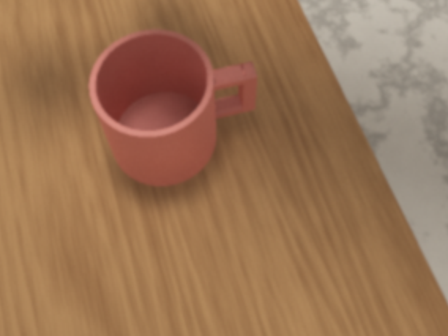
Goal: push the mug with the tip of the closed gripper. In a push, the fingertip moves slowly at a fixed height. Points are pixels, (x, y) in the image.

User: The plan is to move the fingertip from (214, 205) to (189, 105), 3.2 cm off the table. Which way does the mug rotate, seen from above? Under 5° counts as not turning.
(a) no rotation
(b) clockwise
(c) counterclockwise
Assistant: c
